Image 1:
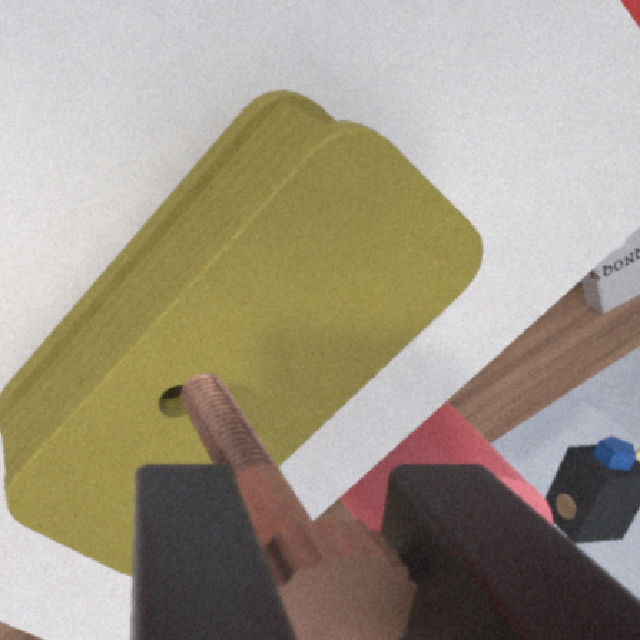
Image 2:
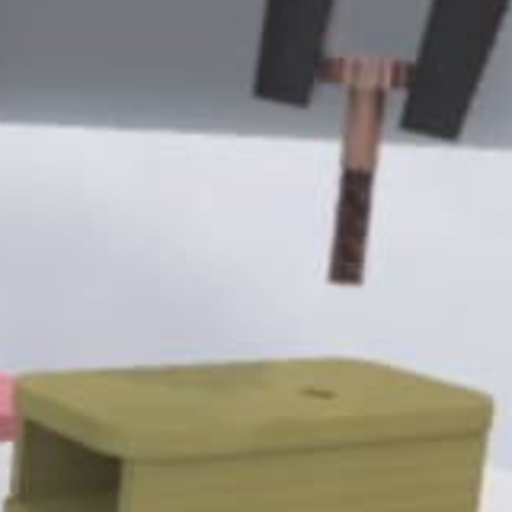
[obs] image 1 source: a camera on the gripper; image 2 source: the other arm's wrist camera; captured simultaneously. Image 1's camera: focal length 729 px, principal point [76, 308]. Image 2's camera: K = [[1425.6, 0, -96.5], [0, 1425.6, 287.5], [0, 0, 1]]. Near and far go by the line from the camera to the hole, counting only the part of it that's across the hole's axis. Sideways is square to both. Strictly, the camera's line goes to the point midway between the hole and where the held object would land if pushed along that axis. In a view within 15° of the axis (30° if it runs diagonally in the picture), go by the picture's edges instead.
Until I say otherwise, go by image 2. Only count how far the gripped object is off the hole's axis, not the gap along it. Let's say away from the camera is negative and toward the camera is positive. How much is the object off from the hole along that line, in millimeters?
+17.5 mm
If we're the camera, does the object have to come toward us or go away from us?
away from us
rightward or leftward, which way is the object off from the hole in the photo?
rightward
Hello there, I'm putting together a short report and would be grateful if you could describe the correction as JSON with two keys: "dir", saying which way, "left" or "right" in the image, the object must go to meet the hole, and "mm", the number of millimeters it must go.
{"dir": "left", "mm": 2.4}
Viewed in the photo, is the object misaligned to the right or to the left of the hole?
Right
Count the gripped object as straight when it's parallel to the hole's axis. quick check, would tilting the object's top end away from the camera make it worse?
no
